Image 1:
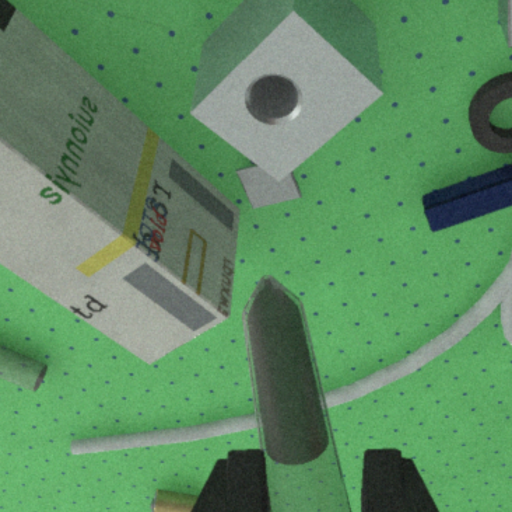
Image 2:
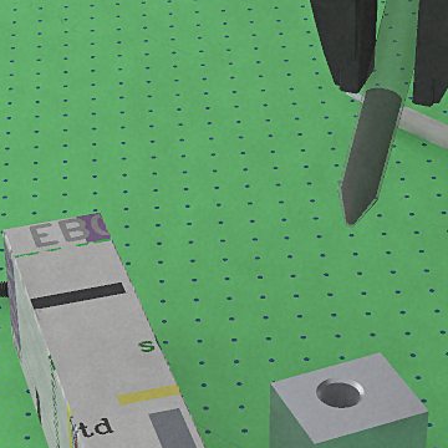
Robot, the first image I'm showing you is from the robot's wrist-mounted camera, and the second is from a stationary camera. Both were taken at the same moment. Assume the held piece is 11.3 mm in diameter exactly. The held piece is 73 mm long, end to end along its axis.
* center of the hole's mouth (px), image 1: x=273, y=100
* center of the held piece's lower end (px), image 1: x=267, y=280
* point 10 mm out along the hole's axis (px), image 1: x=272, y=123
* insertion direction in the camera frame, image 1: [0.00, -0.72, 0.69]
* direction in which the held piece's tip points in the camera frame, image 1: [-0.15, -0.63, 0.76]
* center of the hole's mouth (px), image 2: x=340, y=392
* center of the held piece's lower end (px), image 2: x=349, y=224
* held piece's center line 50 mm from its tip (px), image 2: x=392, y=65
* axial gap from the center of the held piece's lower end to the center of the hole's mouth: 62 mm
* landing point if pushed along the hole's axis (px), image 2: x=341, y=393
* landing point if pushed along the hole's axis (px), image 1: x=276, y=101

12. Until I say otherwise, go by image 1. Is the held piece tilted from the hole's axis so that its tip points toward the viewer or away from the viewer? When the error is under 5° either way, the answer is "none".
away

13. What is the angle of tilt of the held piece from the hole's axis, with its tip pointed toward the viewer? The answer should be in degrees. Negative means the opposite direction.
-7

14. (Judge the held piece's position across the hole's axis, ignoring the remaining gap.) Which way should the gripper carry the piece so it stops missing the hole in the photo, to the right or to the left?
It should carry it to the left.

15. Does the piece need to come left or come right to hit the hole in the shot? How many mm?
Left, 1 mm

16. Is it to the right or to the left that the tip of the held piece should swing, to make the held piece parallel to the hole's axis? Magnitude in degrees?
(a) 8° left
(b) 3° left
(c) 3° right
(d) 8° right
d

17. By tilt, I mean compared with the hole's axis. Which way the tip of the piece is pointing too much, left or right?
It points too much to the left.
